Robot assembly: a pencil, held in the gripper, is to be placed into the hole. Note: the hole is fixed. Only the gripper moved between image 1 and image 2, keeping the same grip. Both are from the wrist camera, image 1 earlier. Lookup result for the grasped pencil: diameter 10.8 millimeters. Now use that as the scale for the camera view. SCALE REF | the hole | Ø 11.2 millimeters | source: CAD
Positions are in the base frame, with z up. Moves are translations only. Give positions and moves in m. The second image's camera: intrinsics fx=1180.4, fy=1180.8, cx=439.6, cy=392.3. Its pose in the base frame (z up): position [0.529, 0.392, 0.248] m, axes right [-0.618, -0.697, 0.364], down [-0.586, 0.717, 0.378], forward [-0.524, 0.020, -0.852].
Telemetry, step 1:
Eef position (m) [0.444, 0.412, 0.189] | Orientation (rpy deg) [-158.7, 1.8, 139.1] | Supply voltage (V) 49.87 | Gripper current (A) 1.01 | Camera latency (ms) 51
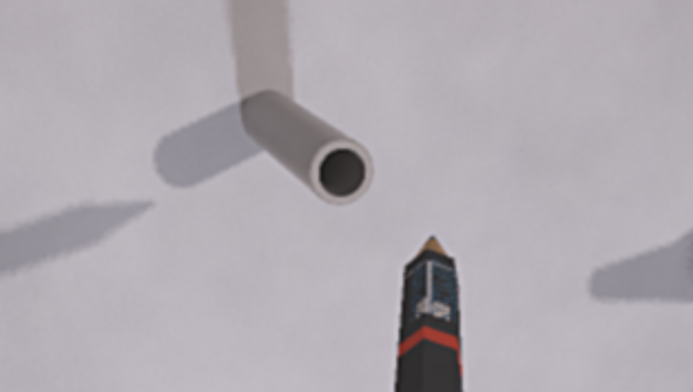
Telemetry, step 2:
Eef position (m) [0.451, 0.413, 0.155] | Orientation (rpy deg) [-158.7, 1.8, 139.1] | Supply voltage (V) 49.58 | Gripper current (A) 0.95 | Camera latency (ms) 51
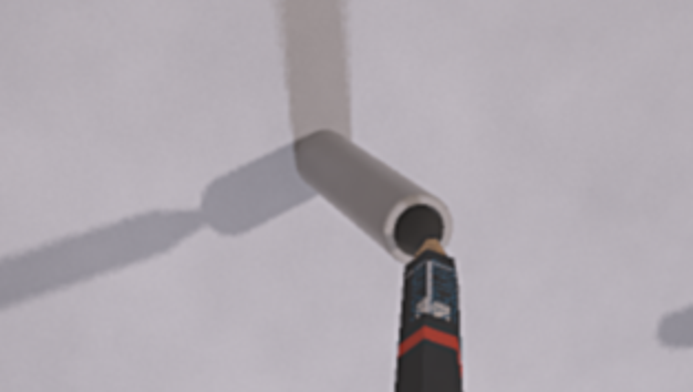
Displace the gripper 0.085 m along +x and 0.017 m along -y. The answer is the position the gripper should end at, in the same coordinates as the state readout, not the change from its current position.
[0.536, 0.396, 0.155]
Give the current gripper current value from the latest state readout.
0.95 A
